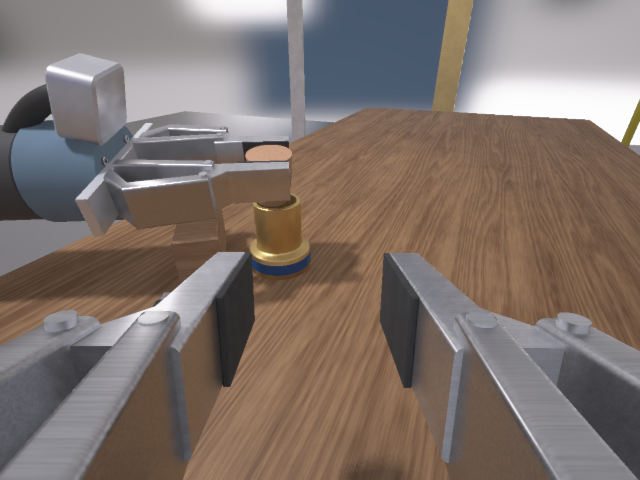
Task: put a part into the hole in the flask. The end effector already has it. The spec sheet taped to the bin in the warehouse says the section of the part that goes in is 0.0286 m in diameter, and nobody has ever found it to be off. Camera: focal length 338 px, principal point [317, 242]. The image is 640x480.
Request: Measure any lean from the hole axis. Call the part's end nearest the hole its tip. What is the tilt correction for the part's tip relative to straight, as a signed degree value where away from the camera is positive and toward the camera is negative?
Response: -9.2°
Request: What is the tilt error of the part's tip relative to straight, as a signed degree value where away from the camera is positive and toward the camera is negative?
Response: +9.2°
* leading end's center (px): [272, 198]
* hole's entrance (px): [276, 200]
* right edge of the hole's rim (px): [296, 199]
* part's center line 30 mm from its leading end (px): [269, 159]
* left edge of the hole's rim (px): [256, 201]
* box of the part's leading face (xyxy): [257, 190, 288, 206]
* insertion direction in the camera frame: [0.01, 0.87, 0.49]
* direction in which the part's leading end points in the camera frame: [-0.01, 0.78, 0.63]
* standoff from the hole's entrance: 2.0 mm
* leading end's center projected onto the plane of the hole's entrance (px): [273, 200]
